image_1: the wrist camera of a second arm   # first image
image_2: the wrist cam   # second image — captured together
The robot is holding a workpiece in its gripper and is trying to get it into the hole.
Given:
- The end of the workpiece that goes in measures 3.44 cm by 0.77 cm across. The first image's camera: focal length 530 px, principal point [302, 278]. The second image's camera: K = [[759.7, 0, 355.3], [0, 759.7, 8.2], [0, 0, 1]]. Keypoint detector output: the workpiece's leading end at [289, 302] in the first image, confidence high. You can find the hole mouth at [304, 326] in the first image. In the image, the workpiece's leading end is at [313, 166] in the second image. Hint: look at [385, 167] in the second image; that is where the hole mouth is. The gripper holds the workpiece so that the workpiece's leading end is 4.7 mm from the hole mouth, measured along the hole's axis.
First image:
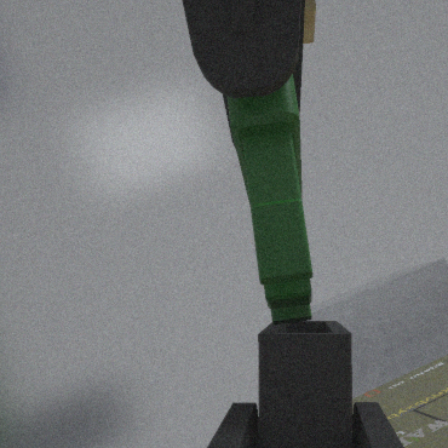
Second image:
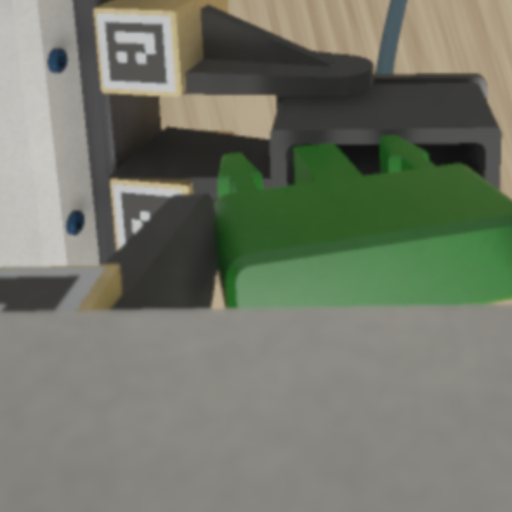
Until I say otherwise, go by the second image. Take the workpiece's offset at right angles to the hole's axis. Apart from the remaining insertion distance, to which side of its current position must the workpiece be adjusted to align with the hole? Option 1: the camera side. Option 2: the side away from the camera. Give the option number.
2

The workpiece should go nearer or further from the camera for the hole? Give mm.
Further, 2.1 mm.

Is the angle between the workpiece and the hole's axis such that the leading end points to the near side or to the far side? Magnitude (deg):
far side, 9 deg

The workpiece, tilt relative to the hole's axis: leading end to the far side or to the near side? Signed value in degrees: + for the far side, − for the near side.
9

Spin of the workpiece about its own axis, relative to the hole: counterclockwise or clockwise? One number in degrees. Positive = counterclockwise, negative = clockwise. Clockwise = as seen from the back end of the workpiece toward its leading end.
1

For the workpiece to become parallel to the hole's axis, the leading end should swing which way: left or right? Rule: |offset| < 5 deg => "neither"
right

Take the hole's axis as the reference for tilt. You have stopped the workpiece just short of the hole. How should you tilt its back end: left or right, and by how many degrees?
Left, 15°

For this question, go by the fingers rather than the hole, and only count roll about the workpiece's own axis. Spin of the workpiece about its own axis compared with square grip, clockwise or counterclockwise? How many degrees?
counterclockwise, 1 deg
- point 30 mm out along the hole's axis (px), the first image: [304, 171]
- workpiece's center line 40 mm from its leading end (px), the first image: [262, 103]
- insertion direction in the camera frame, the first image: [0.00, 1.00, -0.03]
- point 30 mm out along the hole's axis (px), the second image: [393, 259]
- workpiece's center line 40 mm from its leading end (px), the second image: [381, 259]
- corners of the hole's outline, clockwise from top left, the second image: [285, 144], [486, 142], [484, 189], [287, 191]
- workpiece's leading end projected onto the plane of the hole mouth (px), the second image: [315, 154]
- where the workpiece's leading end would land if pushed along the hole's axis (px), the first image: [289, 330]
